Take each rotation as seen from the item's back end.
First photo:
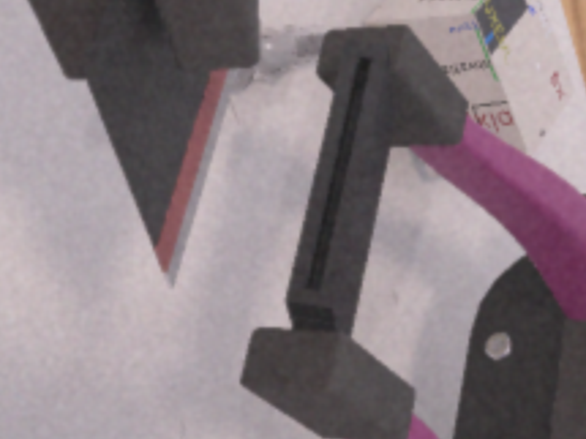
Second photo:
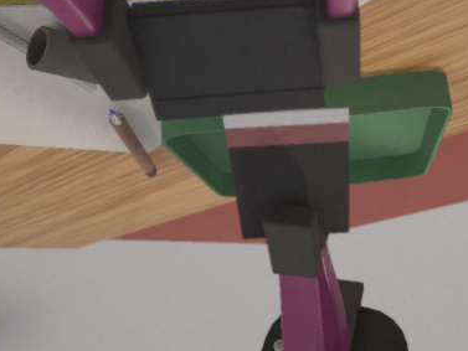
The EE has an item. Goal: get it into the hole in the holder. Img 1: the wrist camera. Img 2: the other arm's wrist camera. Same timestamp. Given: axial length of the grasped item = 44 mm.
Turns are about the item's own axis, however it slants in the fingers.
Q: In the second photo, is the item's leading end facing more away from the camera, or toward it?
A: Toward

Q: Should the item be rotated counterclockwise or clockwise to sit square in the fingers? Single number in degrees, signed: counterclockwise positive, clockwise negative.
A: 14.9

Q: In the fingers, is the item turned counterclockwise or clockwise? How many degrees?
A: Clockwise, 14.9°
